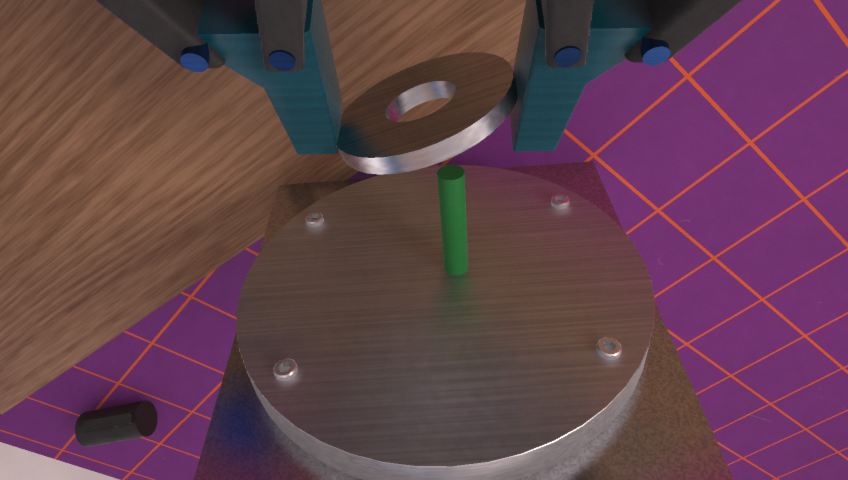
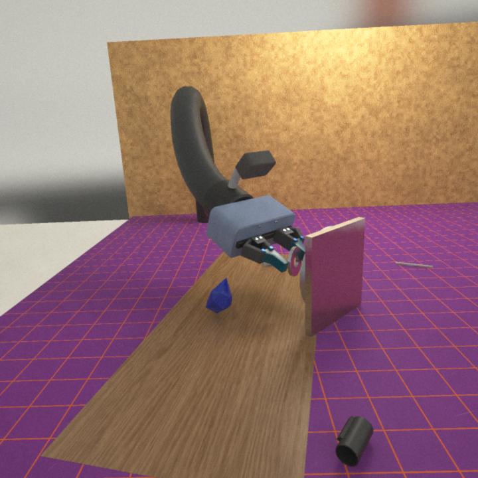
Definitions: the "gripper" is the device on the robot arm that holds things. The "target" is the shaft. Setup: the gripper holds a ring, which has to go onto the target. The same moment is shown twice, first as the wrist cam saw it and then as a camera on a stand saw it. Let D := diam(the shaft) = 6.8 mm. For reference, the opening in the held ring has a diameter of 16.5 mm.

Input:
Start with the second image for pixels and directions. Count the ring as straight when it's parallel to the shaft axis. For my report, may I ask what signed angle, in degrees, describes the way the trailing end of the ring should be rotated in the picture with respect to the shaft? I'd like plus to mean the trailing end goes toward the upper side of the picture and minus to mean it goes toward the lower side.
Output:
+8°
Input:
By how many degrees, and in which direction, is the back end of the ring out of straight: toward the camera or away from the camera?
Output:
14°, toward the camera
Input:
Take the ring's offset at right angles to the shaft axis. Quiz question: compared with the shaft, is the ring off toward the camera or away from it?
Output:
Toward it
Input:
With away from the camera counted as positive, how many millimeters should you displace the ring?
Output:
5.2 mm
